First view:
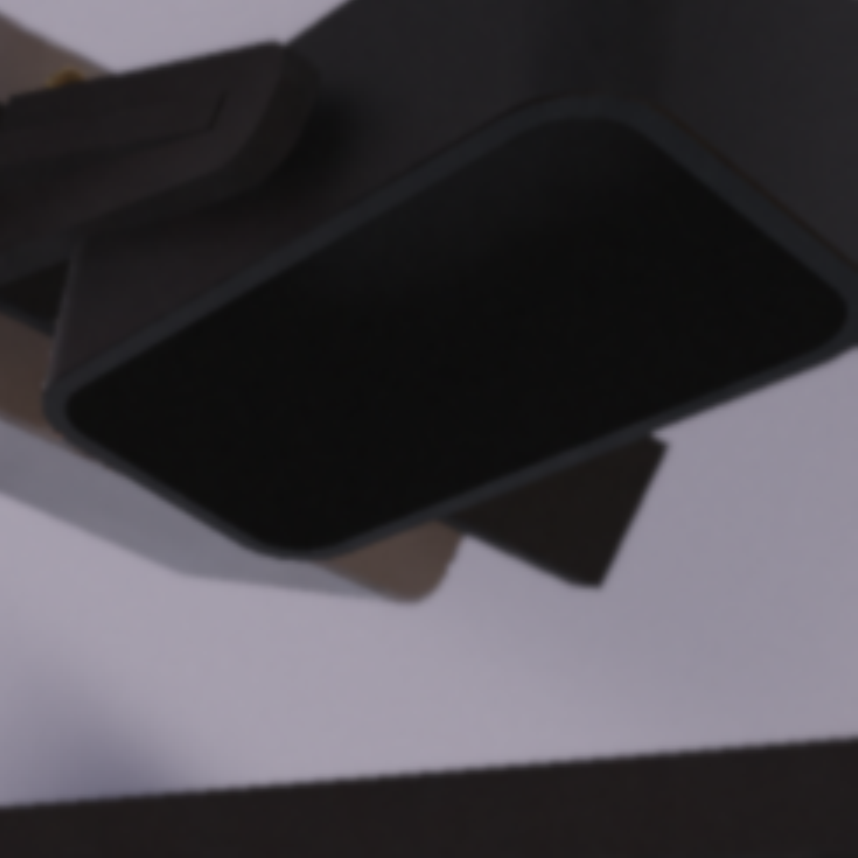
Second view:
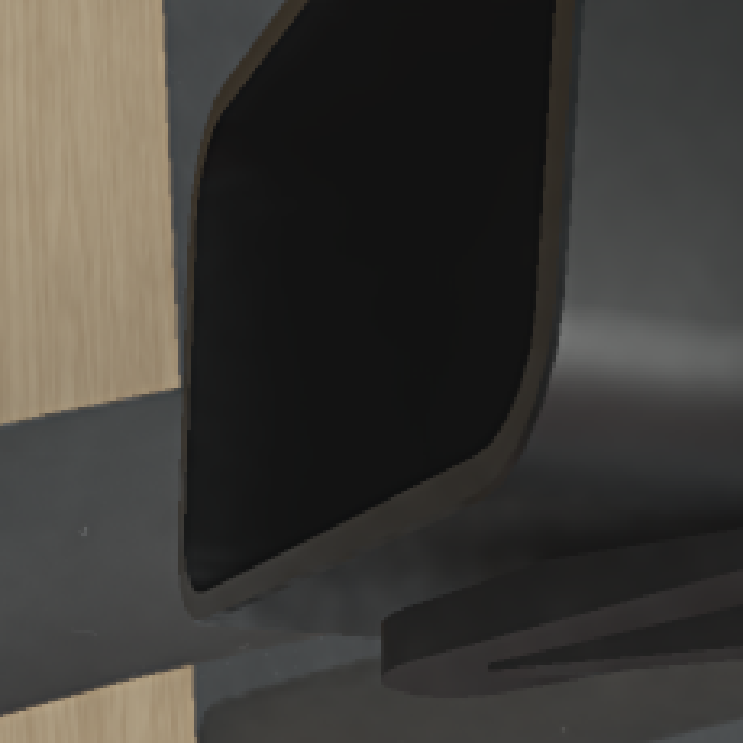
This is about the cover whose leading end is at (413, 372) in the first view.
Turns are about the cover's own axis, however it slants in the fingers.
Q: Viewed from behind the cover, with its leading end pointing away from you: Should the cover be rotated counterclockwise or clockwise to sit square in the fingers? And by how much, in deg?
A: clockwise, 8°
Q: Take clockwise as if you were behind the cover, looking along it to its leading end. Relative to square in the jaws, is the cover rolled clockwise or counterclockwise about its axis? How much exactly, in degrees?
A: counterclockwise, 8°
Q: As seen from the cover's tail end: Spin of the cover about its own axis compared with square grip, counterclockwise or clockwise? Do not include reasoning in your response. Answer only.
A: counterclockwise
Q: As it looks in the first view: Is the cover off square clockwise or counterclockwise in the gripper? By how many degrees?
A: clockwise, 8°
